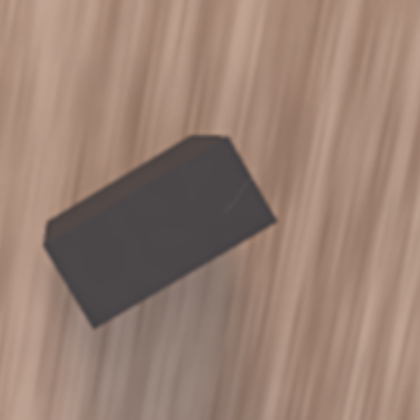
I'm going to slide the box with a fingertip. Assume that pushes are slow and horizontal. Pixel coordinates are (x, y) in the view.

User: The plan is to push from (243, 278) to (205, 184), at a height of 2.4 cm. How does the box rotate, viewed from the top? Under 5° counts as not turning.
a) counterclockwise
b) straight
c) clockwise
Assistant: a
